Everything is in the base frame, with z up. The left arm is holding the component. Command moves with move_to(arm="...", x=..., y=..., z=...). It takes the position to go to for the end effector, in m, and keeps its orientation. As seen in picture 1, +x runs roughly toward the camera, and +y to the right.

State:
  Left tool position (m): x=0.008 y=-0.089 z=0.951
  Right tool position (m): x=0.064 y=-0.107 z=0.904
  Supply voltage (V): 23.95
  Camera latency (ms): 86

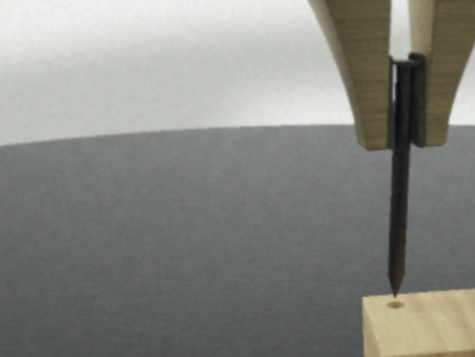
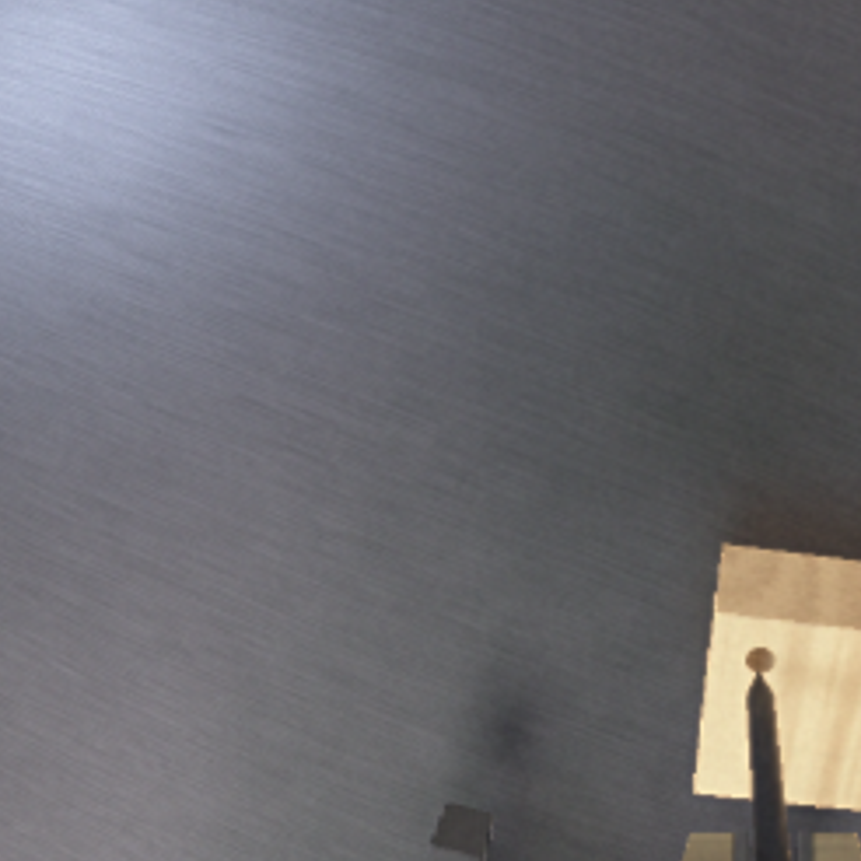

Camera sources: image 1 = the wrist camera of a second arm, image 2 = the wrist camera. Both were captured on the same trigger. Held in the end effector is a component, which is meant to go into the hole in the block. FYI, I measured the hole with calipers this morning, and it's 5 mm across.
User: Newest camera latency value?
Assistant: 86 ms
